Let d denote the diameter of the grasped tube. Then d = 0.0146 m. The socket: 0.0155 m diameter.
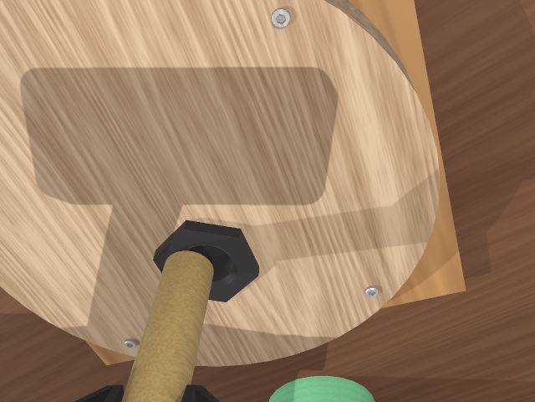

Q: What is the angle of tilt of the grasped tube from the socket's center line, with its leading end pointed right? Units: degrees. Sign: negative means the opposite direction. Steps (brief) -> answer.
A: Leading end at [189, 269]
30 mm back along its center line: [167, 353]
If it were straight, that would be at [172, 353]
The difference has a component of 5.1 px left
At about 4.01 px/mm, that's 5.1 / 4.01 = 1.3 mm
Its rear end leans asin(1.3 / 30) = 2° that way, so its leading end points right
Answer: 2

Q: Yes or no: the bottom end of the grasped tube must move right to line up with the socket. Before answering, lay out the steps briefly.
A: Leading end at [189, 269], socket at [206, 267]
Gap along the axis ≈ 2.7 mm
Pushed straight in, it lands at [190, 262]
Its miss has a component of 16.4 px left
Scale that way ≈ 3.34 px/mm
Offset = 16.4 / 3.34 = 4.9 mm
Answer: Yes

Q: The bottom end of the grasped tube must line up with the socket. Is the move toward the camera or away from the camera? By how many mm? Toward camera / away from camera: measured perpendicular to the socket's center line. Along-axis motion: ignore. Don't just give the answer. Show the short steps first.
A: Leading end at [189, 269], socket at [206, 267]
Gap along the axis ≈ 2.7 mm
Pushed straight in, it lands at [190, 262]
Its miss has a component of 2.5 px toward the camera
Scale that way ≈ 2.37 px/mm
Offset = 2.5 / 2.37 = 1.1 mm
Answer: Away, 1.1 mm

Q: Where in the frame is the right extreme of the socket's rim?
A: [231, 272]

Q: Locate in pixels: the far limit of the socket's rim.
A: [202, 285]

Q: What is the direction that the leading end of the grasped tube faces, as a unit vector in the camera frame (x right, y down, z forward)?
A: [0.06, -0.60, 0.80]

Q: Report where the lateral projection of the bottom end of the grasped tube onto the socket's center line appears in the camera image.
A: [205, 274]

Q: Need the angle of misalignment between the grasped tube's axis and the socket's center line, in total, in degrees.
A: 2 degrees
